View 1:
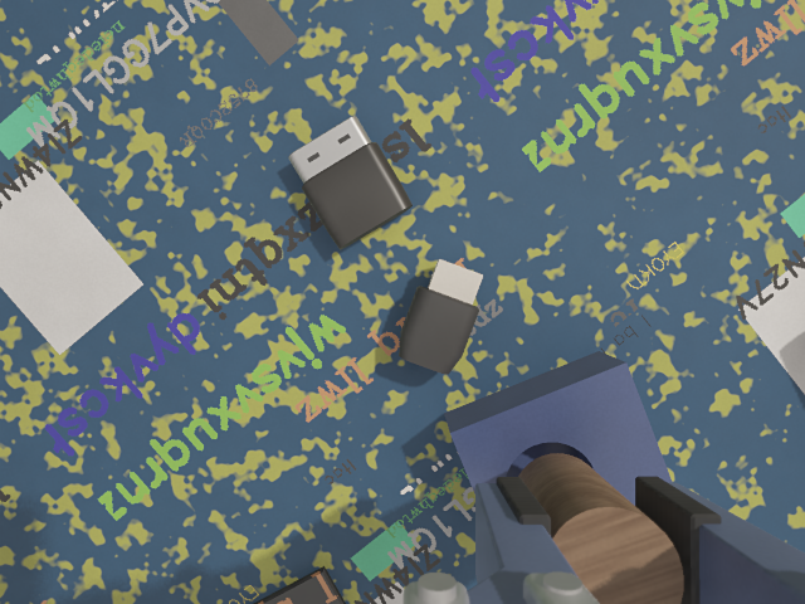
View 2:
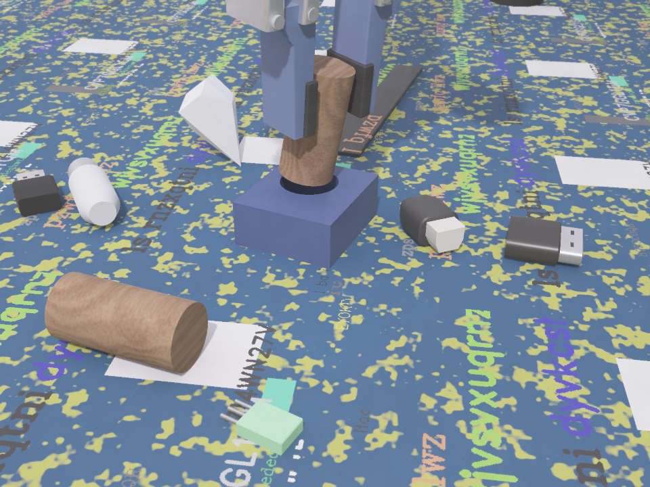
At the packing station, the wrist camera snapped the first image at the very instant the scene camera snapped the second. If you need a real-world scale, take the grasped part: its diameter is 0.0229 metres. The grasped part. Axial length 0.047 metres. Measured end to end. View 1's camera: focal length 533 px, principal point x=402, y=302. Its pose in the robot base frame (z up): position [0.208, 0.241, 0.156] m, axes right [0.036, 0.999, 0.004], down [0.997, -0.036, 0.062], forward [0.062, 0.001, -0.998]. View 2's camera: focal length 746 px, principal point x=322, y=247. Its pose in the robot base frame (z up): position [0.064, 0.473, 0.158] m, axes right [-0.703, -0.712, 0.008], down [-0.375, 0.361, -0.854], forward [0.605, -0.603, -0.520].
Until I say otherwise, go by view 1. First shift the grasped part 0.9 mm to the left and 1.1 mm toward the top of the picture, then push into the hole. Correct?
No. Swing the grasped part's tail end 6 deg to the right and 8 deg toward the bottom of the picture, pivoting on its tip. Then make that move, and slide it straight in.
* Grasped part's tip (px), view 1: x=558, y=499
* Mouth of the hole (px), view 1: x=551, y=488
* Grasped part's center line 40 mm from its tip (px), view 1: x=602, y=561
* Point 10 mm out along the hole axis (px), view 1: x=562, y=504
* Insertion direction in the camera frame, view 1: [0.00, -0.06, 1.00]
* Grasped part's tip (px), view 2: x=305, y=172
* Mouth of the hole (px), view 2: x=309, y=181
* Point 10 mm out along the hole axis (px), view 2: x=309, y=159
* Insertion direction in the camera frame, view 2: [-0.01, 0.85, 0.52]
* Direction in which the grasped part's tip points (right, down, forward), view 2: [-0.18, 0.82, 0.55]
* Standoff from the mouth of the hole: 4.1 mm
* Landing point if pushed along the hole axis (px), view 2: x=305, y=181
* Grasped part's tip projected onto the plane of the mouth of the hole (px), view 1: x=554, y=492
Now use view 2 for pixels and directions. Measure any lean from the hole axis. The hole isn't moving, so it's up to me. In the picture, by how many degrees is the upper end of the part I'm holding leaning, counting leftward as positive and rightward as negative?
-10°
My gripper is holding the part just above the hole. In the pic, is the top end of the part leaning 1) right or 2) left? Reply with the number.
1
